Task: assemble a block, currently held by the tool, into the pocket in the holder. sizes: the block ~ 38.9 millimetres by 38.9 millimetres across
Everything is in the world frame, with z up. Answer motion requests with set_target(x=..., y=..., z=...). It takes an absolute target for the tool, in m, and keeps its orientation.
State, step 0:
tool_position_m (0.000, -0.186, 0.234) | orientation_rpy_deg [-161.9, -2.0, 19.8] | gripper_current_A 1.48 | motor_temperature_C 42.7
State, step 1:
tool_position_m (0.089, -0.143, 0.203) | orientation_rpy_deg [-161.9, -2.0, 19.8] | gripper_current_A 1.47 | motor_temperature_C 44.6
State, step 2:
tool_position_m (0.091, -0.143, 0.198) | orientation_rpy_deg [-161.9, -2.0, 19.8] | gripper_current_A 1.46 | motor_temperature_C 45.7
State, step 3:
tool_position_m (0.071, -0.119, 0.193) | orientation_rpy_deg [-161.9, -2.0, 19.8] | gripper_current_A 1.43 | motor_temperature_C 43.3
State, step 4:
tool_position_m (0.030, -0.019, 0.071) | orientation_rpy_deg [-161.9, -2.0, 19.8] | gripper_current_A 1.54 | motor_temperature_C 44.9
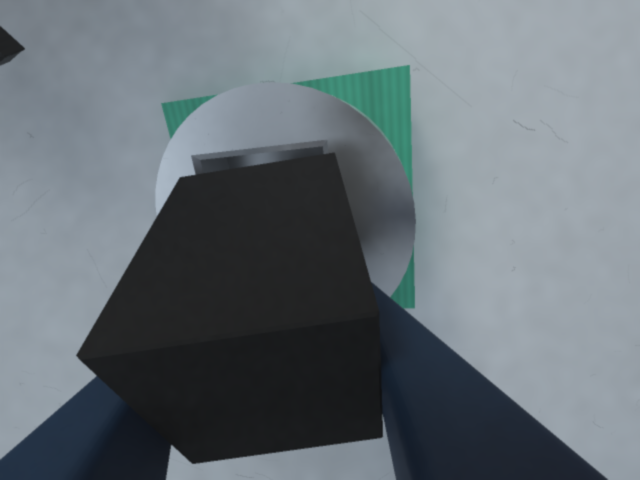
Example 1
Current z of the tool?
0.071

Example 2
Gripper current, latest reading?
1.54 A

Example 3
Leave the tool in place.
set_target(x=0.030, y=-0.019, z=0.071)
